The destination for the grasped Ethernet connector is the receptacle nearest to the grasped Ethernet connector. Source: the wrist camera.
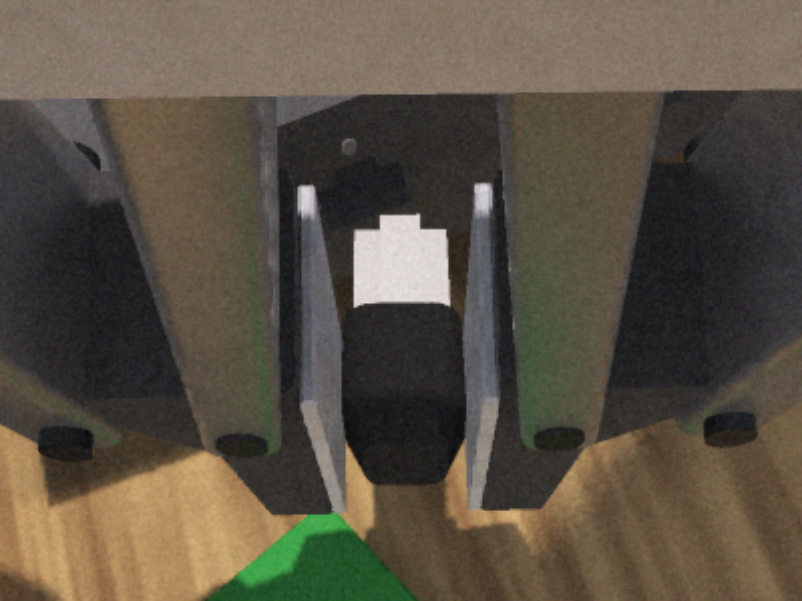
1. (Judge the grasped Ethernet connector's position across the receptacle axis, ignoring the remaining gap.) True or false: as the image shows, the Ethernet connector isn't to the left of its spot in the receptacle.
True
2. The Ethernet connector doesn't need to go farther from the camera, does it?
Yes, it does.
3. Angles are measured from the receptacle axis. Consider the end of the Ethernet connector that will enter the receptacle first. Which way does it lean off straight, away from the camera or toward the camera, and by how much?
Away from the camera, 8°
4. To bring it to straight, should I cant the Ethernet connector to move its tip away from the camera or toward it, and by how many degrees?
Tip toward the camera, 8°
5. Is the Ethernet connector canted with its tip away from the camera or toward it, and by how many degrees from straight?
Tip away from the camera, 8°
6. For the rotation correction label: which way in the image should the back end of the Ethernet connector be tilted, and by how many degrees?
Right, 14°
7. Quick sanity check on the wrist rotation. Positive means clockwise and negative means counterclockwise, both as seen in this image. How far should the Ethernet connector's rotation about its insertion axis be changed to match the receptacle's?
-11°
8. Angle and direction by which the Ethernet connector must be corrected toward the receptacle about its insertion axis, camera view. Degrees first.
11° counterclockwise
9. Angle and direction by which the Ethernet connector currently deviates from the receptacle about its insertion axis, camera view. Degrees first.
11° clockwise
